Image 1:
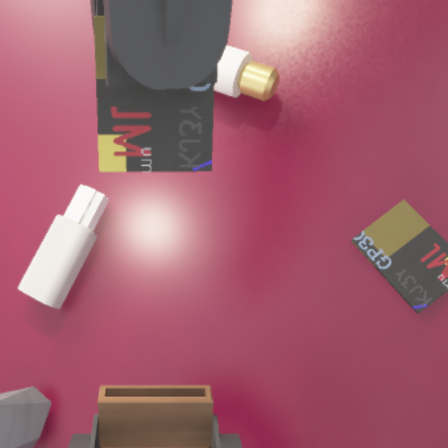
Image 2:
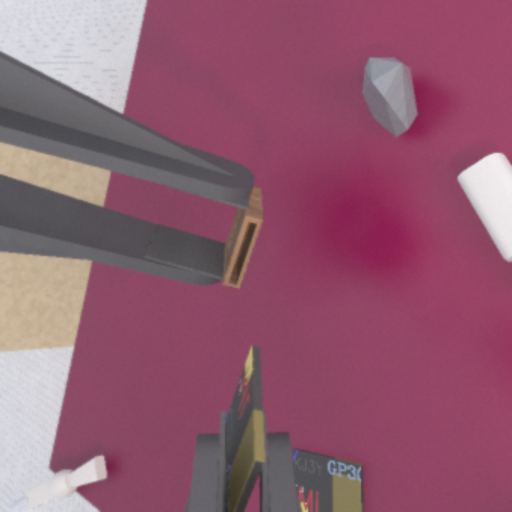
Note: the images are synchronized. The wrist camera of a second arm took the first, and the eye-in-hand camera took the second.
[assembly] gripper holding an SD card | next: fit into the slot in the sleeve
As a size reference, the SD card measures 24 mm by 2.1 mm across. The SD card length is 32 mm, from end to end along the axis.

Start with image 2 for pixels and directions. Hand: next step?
It's lined up and straight, so guide it straight in.
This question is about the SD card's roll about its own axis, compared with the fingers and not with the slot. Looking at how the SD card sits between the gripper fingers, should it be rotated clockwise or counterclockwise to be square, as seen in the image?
Counterclockwise
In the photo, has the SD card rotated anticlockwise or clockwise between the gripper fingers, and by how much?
It has rotated 16.1° clockwise between the fingers.
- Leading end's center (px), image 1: [155, 170]
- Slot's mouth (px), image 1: [155, 392]
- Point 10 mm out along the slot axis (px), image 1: [155, 358]
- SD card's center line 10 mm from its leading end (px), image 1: [155, 124]
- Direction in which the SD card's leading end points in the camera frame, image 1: [0.00, 0.95, 0.30]
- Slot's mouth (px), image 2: [242, 253]
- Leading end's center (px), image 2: [242, 383]
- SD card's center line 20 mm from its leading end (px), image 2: [242, 451]
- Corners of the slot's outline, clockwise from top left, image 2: [248, 221], [257, 223], [236, 284], [228, 282]
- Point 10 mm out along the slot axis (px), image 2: [242, 271]
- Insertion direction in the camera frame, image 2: [-0.04, -0.37, 0.93]
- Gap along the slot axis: 57.6 mm
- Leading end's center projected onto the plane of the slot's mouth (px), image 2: [242, 254]
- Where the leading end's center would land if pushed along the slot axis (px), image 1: [155, 392]
